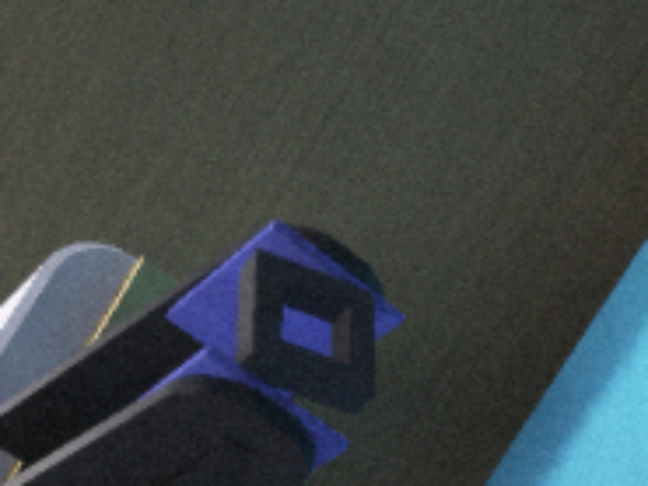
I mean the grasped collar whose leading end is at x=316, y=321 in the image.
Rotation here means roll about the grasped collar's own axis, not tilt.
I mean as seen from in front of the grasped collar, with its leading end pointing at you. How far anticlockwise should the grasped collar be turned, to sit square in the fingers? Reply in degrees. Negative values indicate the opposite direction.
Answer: -18
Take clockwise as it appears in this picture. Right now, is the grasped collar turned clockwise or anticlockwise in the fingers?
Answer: Anticlockwise
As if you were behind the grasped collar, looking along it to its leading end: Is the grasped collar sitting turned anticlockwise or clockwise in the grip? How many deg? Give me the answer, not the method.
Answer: Clockwise, 18 deg
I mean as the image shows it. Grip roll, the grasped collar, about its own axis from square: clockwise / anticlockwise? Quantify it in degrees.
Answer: Anticlockwise, 18 deg
